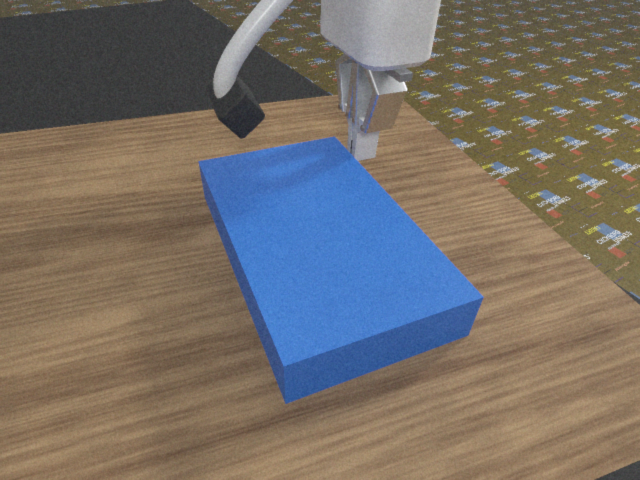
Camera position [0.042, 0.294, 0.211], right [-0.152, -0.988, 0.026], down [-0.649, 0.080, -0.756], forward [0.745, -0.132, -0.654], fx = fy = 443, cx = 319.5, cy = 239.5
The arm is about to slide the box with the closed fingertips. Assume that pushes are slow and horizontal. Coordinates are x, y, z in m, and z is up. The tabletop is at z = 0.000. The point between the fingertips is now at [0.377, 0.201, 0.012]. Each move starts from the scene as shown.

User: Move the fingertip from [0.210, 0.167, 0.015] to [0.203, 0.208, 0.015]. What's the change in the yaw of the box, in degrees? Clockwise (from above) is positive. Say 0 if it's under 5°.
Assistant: 13

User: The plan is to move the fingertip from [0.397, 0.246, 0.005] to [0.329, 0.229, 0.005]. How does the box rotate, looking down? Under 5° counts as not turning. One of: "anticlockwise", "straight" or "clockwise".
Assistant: clockwise

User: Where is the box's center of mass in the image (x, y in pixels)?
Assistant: [316, 237]

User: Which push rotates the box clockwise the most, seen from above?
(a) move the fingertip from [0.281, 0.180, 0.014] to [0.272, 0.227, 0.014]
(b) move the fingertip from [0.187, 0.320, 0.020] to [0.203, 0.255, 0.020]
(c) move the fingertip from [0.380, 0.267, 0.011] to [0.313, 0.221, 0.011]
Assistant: (c)

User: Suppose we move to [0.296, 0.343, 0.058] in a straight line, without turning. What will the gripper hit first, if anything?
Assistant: The box

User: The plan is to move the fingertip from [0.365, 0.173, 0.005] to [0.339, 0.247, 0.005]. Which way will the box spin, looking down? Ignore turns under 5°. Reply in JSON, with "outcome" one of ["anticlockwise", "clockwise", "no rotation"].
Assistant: {"outcome": "anticlockwise"}

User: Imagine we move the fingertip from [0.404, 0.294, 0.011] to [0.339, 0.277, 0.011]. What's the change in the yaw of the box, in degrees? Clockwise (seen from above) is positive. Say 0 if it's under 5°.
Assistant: 0

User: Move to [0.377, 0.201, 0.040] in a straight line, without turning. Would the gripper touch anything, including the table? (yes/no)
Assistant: no

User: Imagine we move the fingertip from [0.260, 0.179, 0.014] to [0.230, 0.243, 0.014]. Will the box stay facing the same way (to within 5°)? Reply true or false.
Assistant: false

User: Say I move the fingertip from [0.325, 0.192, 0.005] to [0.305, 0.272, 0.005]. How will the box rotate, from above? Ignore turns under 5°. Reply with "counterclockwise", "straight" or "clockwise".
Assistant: counterclockwise

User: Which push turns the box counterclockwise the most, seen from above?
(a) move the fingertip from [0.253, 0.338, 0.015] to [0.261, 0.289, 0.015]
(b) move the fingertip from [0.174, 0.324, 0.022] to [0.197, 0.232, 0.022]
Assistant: (b)

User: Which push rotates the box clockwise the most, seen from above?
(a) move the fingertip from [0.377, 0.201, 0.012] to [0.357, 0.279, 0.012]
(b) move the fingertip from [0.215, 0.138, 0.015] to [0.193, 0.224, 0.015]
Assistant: (b)

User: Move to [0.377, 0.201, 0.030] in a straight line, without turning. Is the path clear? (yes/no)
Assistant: yes
